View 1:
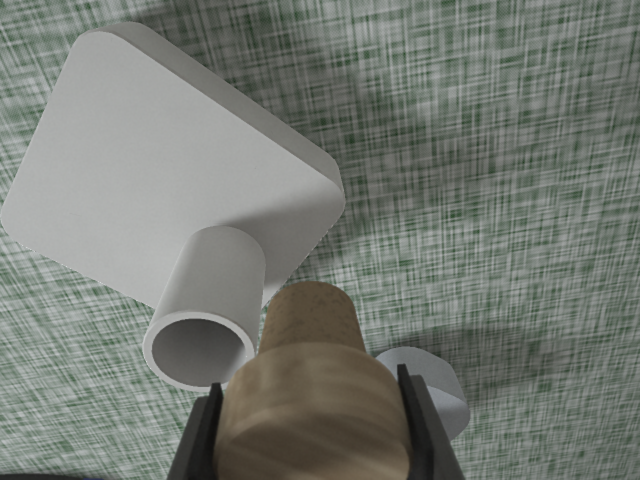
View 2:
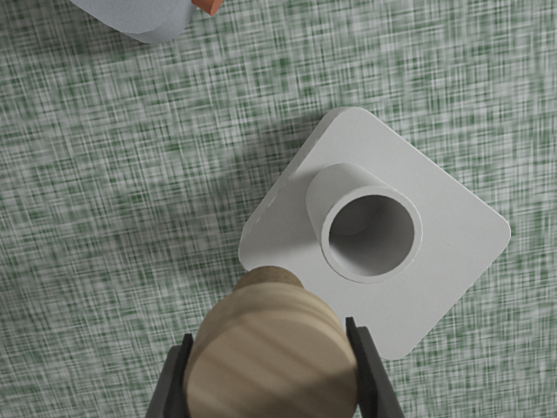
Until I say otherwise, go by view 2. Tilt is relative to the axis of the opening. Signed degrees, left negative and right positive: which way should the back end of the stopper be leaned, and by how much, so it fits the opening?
-2°
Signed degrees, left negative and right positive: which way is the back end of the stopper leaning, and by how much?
+2°
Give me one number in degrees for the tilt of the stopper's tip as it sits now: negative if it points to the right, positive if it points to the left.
+2°
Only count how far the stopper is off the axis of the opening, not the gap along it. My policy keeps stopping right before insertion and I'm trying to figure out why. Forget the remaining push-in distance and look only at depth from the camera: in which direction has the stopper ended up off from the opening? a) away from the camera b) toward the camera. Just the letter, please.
a
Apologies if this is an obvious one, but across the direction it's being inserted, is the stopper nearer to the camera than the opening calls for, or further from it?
further
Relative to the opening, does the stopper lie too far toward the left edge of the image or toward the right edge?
It lies too far toward the left edge.
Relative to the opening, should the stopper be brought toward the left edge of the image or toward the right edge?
It should be brought toward the right edge.
